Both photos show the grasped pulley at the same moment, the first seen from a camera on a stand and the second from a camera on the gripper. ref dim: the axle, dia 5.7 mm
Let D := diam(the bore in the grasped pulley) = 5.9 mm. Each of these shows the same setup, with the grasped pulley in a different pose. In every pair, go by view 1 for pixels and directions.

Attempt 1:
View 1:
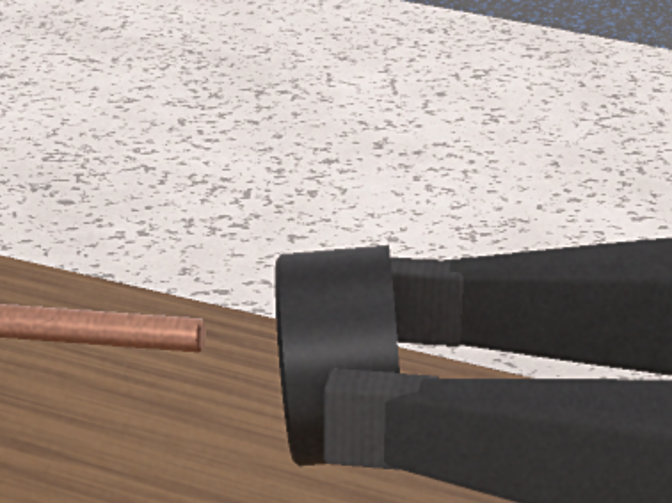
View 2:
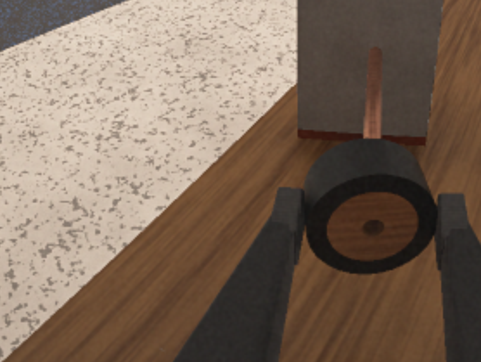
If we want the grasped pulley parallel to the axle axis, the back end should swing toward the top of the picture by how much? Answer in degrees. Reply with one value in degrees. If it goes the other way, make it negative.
-9
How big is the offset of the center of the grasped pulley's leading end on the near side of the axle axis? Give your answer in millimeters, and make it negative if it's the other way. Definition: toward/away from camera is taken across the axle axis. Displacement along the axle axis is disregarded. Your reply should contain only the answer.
0.4
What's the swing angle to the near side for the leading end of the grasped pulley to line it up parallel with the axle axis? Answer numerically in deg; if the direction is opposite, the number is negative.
-6

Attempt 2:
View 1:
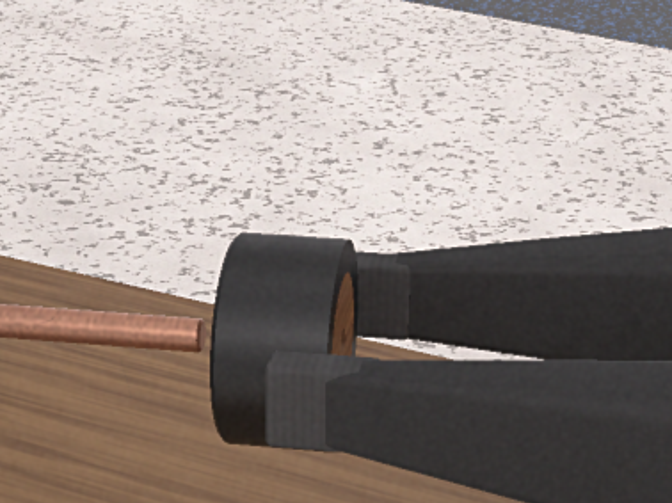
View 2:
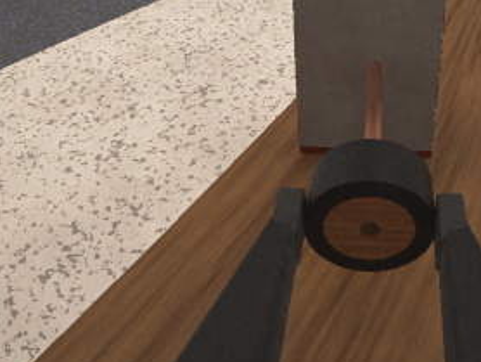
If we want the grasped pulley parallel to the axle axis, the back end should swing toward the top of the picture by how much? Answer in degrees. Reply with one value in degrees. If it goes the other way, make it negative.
0
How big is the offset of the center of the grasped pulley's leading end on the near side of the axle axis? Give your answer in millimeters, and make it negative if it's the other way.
0.0
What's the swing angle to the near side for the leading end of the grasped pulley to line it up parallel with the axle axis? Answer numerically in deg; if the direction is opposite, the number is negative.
0

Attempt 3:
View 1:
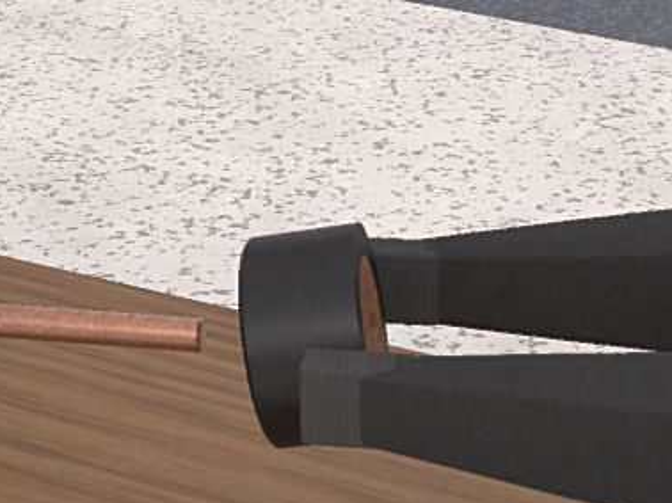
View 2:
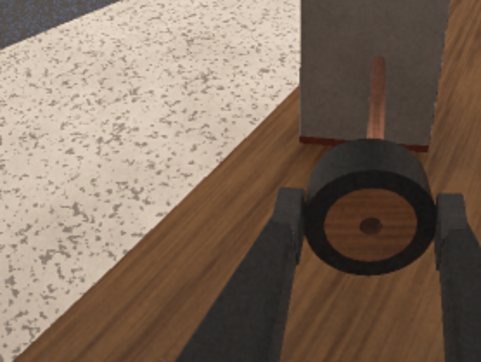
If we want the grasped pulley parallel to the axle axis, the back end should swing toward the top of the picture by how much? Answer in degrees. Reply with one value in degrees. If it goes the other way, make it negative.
-11
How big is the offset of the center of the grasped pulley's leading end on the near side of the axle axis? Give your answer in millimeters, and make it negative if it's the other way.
1.4
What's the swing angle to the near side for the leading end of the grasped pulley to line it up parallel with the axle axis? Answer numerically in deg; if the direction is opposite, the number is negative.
1

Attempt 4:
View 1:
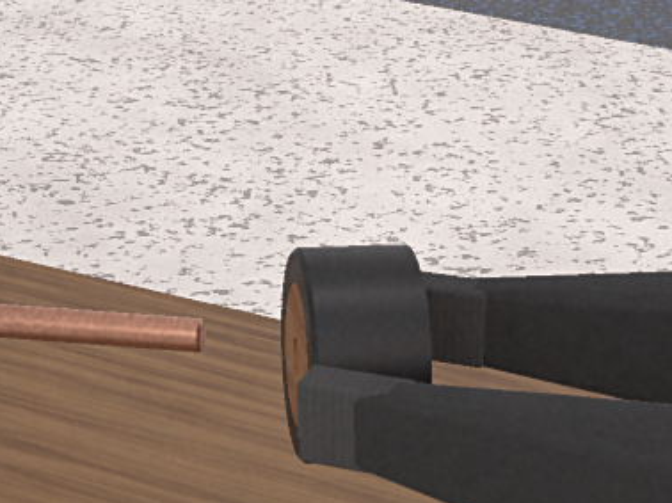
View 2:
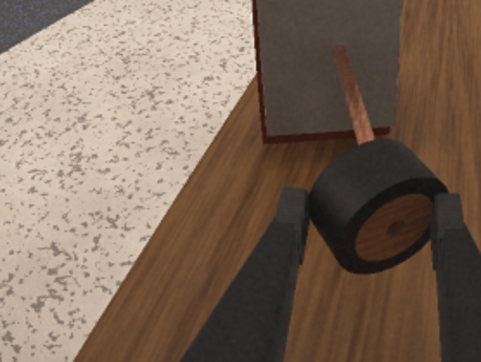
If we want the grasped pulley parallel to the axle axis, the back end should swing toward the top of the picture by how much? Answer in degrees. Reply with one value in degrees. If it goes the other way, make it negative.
-7
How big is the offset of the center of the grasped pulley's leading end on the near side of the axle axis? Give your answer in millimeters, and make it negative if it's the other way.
4.7
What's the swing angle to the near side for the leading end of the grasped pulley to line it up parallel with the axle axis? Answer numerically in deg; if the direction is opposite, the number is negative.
-18
